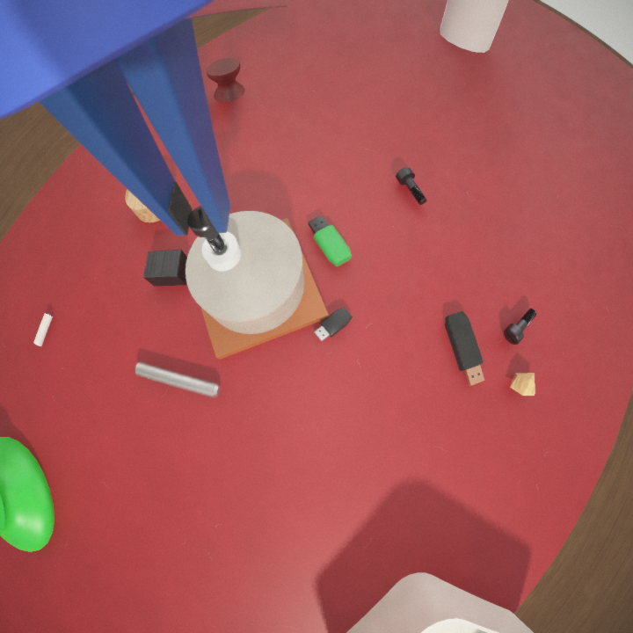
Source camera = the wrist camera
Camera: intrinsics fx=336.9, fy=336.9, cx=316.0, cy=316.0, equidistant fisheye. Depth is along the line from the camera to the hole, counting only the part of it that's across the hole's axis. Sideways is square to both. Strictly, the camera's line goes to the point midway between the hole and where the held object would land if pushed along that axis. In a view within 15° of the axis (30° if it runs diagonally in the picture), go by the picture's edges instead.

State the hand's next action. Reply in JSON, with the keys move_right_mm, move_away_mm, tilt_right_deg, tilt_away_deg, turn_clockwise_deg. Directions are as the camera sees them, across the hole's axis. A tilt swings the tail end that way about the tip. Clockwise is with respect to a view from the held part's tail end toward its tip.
{"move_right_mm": 0.2, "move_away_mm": 0.0, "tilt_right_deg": 0, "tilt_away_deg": 0, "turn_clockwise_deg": 0}
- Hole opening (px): [219, 247]
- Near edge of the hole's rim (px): [222, 252]
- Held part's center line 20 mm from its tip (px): [208, 229]
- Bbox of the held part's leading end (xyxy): [212, 240, 224, 251]
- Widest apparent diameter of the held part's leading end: 13 px
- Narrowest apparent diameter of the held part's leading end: 11 px
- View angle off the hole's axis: 31°
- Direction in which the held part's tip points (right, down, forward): [0.00, 0.25, 0.97]
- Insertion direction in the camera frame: [0.00, 0.25, 0.97]
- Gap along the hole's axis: 1.7 mm
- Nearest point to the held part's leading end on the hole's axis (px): [218, 245]
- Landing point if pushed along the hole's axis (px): [219, 247]
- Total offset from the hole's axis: 0.2 mm
